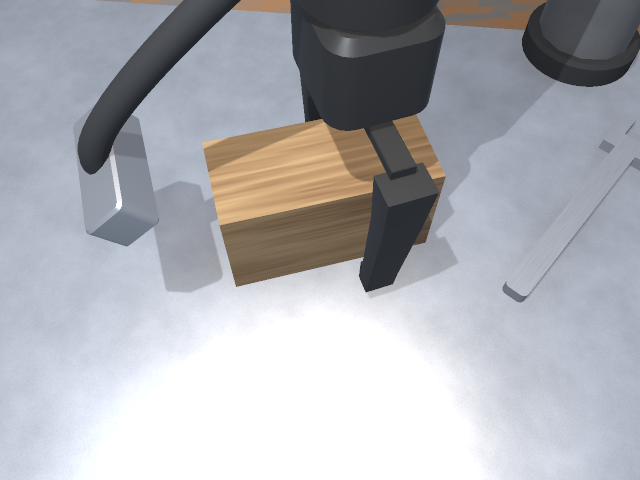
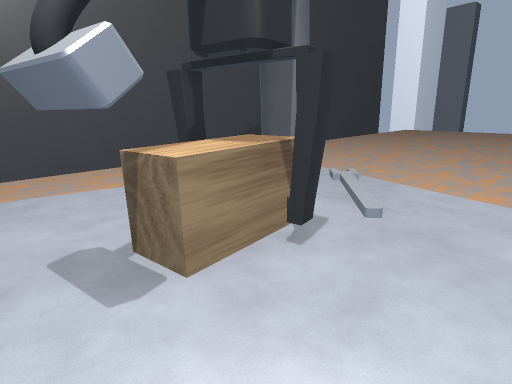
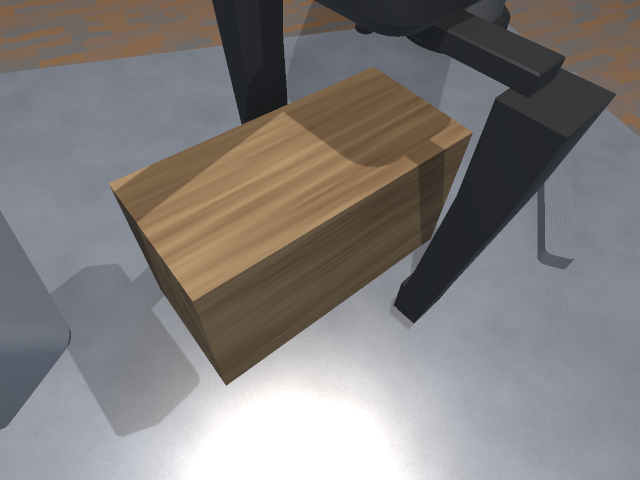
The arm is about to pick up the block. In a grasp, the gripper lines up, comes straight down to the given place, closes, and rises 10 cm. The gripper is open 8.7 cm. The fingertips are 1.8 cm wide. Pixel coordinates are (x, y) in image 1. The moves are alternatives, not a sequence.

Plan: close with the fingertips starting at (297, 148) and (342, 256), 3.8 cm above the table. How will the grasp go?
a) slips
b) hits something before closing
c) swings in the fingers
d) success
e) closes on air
d

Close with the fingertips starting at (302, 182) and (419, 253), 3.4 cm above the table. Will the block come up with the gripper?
No

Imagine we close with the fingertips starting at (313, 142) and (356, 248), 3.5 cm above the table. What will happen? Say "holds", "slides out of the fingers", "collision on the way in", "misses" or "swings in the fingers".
holds

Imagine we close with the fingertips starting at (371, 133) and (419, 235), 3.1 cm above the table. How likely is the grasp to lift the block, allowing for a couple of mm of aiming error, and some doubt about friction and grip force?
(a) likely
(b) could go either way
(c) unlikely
a

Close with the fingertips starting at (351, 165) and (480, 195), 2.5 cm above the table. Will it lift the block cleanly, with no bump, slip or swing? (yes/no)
no

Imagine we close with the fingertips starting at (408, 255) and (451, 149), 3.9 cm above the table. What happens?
It slips out as the fingers close.

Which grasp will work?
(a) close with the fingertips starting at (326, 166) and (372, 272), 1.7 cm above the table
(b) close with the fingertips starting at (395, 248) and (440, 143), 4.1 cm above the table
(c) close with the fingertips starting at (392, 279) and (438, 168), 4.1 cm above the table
(a)

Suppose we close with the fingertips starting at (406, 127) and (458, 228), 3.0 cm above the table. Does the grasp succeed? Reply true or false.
false
